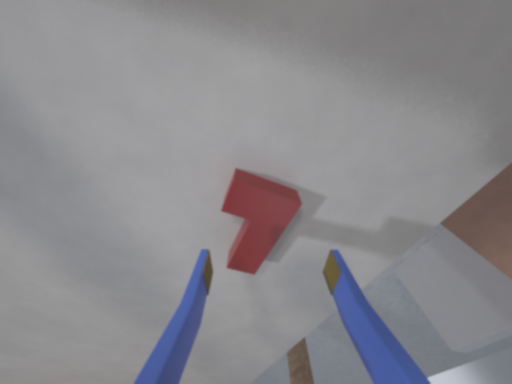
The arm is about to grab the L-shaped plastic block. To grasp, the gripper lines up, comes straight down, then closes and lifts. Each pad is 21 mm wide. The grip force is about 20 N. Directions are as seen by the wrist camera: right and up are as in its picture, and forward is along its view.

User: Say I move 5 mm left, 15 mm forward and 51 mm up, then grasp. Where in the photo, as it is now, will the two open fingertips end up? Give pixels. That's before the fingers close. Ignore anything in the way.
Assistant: (208, 176) and (309, 177)

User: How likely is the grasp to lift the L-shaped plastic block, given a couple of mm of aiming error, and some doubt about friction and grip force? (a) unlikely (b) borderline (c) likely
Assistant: a

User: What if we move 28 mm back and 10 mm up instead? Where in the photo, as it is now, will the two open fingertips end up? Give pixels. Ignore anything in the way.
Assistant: (195, 262) and (351, 262)

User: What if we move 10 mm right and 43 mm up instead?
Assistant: (229, 187) and (343, 188)

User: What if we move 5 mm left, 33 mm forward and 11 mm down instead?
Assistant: (215, 258) and (303, 258)

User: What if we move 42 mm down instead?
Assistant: (211, 333) and (326, 332)

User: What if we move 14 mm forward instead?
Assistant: (216, 253) and (318, 253)

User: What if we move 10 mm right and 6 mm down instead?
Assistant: (229, 272) and (343, 271)
